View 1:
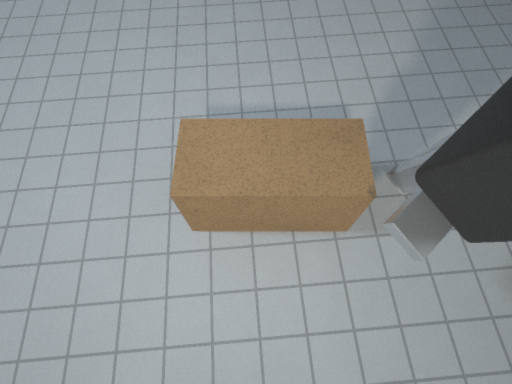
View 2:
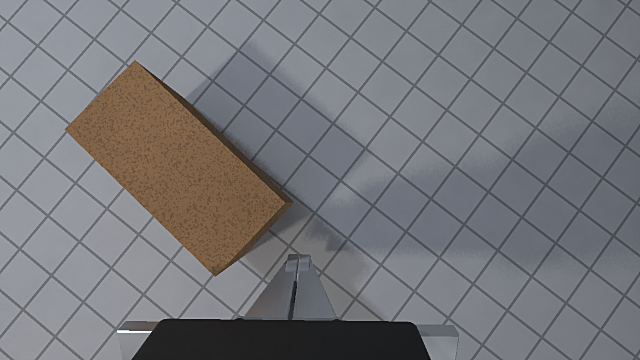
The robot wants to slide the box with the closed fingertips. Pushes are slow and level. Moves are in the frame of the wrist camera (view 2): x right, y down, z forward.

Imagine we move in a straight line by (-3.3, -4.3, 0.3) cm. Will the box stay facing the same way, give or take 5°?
No.

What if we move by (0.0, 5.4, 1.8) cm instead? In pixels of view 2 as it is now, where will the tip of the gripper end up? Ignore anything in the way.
(301, 347)

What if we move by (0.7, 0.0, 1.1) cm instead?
(312, 261)

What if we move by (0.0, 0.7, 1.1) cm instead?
(300, 272)

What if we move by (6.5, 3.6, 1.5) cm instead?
(409, 319)

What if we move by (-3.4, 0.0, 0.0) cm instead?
(238, 266)

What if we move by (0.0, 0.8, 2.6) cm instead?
(302, 267)
